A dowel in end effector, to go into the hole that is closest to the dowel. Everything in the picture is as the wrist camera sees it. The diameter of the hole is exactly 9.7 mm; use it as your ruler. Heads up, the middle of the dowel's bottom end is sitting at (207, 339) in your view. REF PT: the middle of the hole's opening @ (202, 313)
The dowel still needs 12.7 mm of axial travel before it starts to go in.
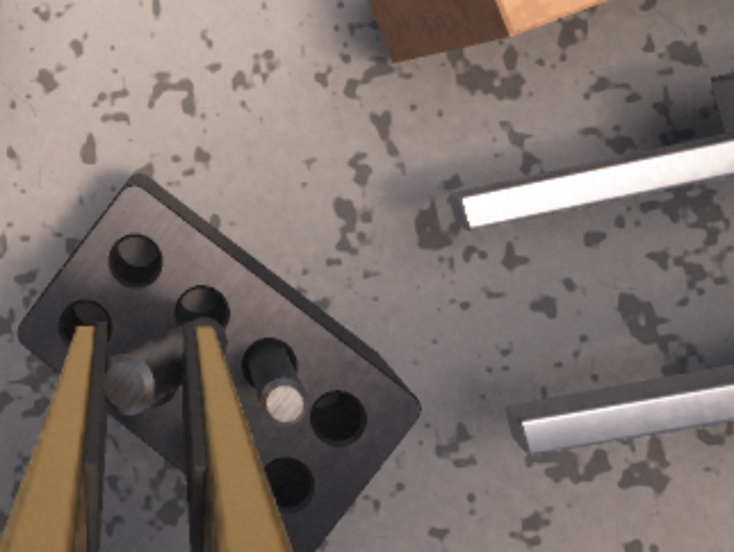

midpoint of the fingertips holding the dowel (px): (145, 360)
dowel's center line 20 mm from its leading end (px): (173, 358)
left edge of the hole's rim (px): (178, 312)
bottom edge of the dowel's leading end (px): (206, 356)
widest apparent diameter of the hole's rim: 48 px
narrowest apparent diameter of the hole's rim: 47 px
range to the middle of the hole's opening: 17.4 cm
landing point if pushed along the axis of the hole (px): (204, 322)

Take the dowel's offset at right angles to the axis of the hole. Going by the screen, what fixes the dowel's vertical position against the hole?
Bring it higher

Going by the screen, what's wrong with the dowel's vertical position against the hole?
It's low

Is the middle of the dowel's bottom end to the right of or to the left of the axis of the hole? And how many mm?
right, 0.5 mm

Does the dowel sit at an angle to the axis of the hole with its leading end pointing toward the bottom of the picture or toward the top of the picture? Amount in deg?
down, 6°

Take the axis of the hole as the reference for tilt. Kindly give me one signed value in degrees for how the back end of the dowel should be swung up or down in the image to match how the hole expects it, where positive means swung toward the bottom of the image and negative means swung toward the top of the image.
+6°
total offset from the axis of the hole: 2.0 mm
